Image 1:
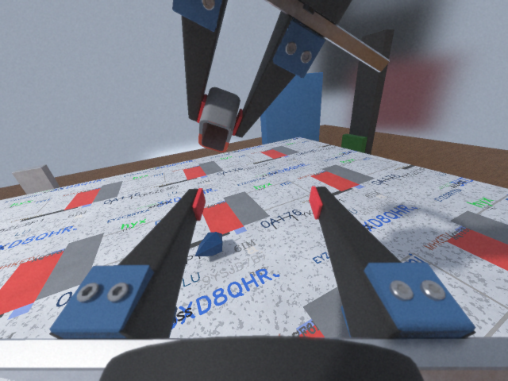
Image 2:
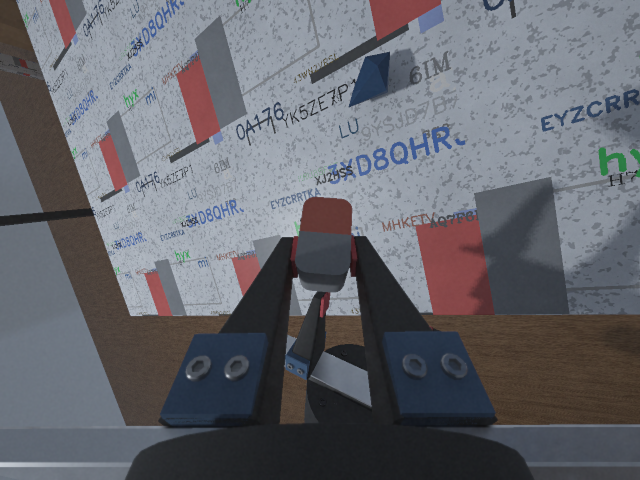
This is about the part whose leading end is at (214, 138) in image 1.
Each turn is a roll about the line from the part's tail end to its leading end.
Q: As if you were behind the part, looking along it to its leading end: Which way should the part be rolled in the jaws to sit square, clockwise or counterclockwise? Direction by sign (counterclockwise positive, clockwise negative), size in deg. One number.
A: 6
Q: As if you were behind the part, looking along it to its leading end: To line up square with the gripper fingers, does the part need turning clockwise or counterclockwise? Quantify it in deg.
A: counterclockwise, 6°
